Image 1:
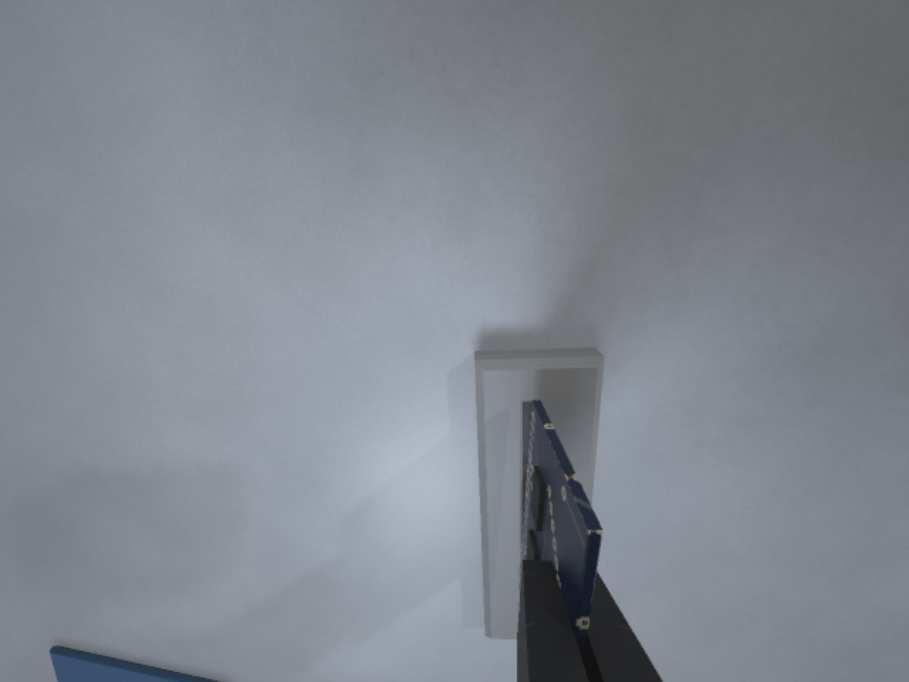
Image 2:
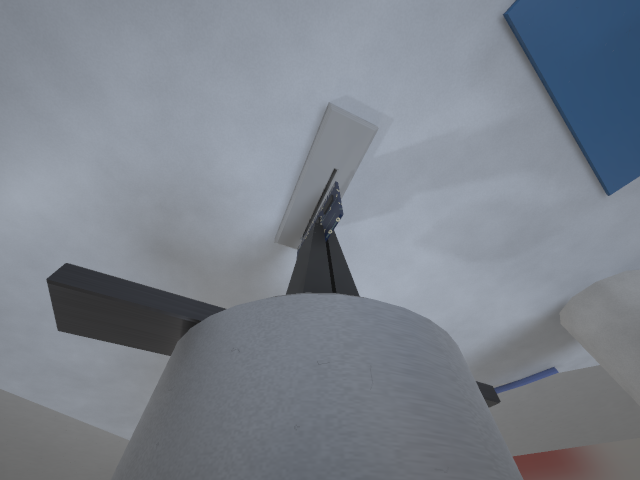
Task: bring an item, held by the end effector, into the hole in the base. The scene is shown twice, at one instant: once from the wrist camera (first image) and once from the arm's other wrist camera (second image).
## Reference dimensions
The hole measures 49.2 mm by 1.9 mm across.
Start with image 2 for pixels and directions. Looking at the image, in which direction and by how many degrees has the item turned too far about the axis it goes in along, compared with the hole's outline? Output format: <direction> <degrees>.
clockwise 3.0
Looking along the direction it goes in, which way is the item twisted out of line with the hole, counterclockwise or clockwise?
It's twisted 3.0° clockwise out of line.
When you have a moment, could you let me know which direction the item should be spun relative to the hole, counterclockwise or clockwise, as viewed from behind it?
Counterclockwise
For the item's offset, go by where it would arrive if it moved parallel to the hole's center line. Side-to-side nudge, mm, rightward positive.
1.3 mm
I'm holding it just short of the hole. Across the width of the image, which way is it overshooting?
To the left.
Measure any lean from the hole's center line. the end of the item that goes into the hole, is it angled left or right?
right
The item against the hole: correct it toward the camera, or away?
toward the camera
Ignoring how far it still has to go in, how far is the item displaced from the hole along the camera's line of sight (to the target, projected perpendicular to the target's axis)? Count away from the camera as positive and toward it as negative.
+3.2 mm
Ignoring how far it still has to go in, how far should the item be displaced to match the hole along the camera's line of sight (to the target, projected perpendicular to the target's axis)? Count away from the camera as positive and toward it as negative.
-3.2 mm
